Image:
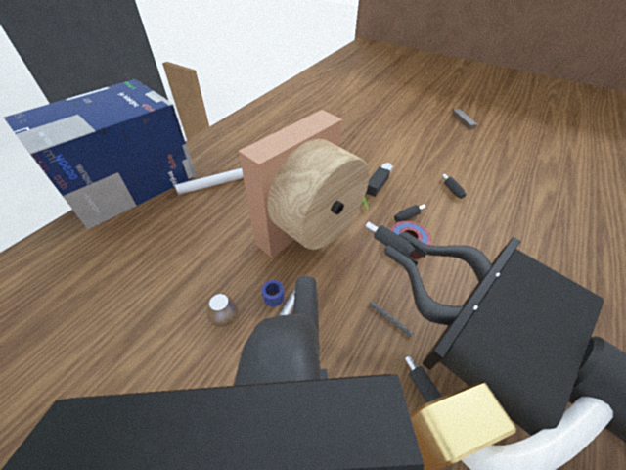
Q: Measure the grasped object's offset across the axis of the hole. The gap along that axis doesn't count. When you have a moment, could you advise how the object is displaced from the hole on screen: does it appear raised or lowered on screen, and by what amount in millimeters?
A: Raised, 1 mm
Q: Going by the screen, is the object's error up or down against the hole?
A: The error is up on the screen.
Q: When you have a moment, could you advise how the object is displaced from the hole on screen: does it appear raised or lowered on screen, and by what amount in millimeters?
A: Raised, 1 mm
